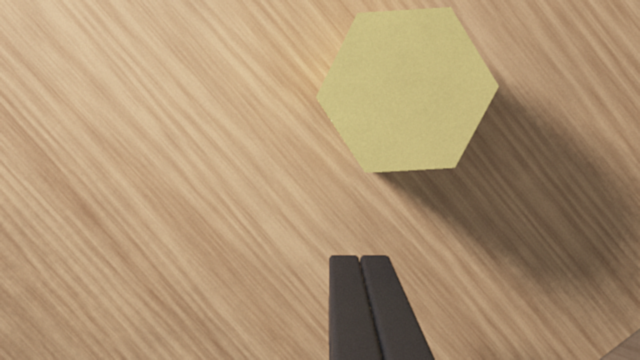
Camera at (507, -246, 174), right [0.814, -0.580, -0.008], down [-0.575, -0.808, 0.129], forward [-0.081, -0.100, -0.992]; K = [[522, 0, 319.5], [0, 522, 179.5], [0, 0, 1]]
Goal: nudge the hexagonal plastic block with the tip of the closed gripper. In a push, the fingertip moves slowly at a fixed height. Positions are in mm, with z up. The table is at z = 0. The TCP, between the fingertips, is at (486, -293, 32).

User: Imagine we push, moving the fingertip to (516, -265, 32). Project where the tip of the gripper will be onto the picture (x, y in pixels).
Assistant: (391, 149)

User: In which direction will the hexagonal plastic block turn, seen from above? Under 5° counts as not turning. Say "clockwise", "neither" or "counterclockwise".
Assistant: neither
